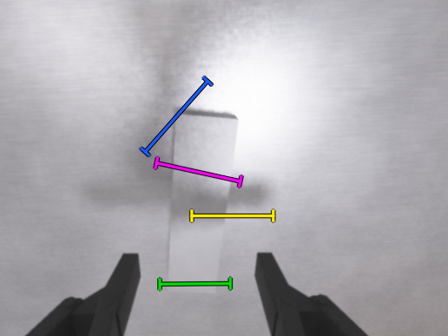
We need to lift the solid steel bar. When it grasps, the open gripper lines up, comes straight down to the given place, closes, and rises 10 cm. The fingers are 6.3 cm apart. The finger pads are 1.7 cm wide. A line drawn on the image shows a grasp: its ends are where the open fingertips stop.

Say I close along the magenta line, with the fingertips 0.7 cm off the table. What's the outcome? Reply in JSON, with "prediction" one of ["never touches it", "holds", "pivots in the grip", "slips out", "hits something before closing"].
{"prediction": "pivots in the grip"}
